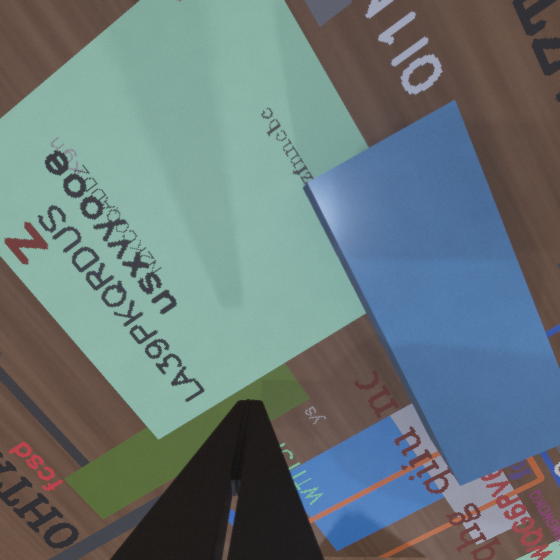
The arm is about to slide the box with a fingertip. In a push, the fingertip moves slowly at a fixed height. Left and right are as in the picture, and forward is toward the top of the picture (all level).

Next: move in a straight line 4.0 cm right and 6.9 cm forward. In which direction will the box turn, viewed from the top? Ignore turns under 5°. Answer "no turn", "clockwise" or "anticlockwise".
clockwise

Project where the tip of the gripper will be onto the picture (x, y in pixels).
(380, 198)

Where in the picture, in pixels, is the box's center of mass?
(439, 307)
